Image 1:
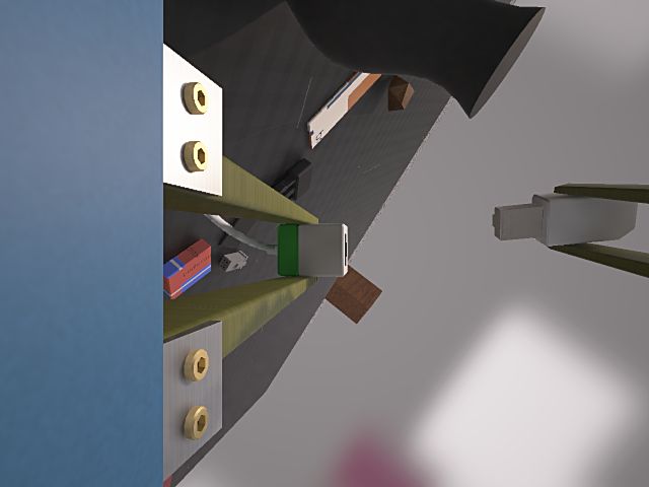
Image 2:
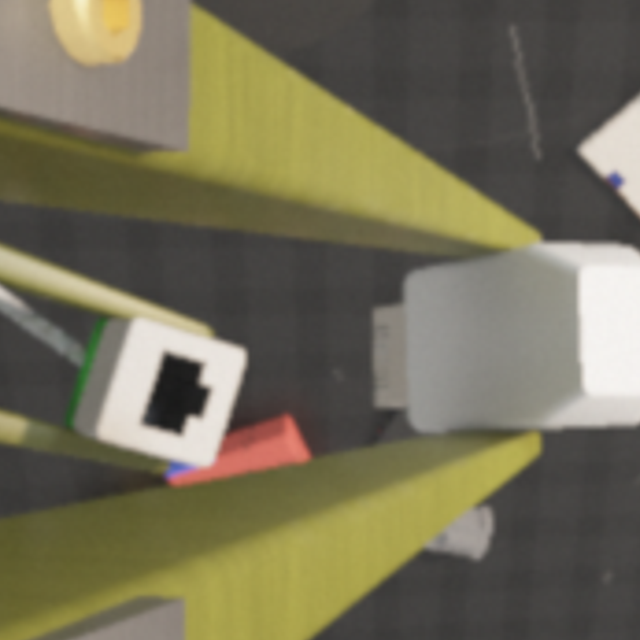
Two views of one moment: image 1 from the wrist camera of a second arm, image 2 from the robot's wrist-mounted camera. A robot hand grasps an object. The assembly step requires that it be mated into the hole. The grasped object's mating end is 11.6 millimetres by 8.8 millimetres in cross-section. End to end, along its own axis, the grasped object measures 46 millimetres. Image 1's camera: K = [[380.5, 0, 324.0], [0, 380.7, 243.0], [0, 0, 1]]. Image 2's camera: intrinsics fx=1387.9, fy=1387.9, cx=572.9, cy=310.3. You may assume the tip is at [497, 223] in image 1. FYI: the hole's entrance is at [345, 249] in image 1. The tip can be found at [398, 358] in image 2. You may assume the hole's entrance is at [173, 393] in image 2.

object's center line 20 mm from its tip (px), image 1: [552, 218]
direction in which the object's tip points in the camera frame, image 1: [-0.99, 0.09, 0.11]
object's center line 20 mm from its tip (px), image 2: [481, 347]
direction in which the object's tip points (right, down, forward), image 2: [-0.56, 0.09, 0.82]
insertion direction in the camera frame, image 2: [-0.52, 0.00, 0.85]
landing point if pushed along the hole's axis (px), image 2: [247, 348]
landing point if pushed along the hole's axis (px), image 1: [347, 224]

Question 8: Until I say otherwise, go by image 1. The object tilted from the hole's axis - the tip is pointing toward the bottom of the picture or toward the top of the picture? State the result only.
down

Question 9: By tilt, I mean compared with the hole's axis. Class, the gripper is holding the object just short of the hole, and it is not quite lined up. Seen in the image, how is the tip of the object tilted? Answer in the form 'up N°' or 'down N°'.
down 5°

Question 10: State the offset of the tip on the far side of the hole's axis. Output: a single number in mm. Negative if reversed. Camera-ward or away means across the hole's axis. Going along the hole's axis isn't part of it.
9.1

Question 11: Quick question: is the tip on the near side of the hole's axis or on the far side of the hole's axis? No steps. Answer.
far side

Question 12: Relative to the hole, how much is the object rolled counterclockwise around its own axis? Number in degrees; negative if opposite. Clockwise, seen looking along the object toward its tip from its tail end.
18

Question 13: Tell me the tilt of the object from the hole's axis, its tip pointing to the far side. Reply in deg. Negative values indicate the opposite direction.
-1

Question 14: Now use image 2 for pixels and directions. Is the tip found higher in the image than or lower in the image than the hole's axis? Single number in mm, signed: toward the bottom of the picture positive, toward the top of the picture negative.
-8.1
